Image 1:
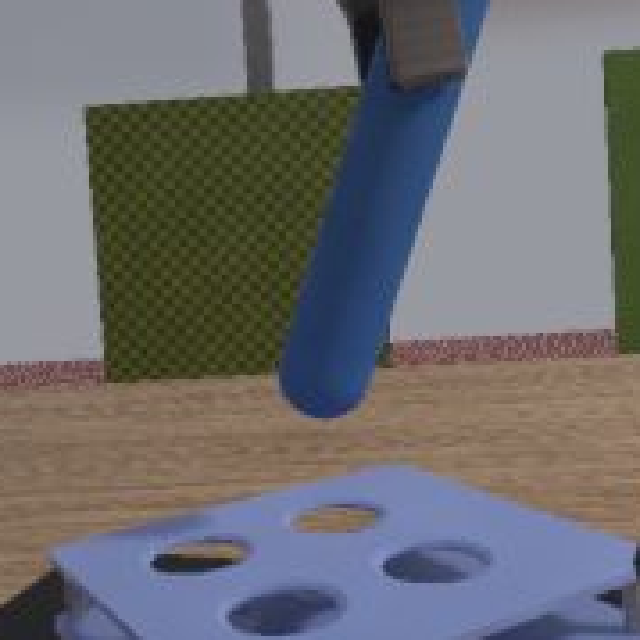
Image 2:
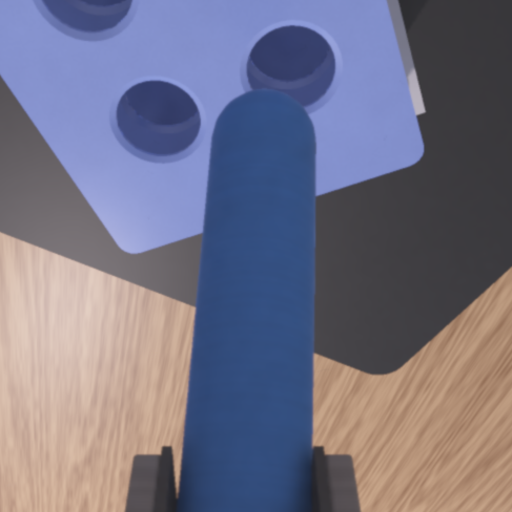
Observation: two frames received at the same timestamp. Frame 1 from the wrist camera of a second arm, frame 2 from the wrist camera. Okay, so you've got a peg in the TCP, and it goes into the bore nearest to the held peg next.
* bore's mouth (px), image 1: [335, 515]
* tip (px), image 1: [310, 415]
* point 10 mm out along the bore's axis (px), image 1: [332, 474]
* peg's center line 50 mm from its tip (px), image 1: [374, 210]
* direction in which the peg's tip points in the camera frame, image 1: [-0.29, 0.95, 0.06]
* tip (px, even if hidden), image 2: [265, 103]
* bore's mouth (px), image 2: [291, 71]
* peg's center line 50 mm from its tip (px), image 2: [254, 317]
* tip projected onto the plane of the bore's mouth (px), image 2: [263, 50]
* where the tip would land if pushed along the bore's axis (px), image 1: [318, 527]
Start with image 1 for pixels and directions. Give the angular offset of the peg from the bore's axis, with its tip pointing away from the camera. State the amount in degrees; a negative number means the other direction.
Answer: -0.8
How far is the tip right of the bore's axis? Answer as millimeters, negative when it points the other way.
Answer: -4.1
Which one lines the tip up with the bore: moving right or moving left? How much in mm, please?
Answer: right, 4.1 mm
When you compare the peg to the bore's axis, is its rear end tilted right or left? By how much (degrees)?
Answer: right, 20.9 deg
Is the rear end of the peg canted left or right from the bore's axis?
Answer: right
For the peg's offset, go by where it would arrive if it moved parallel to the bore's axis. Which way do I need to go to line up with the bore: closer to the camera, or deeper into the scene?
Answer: Deeper into the scene.
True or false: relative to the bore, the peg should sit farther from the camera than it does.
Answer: True
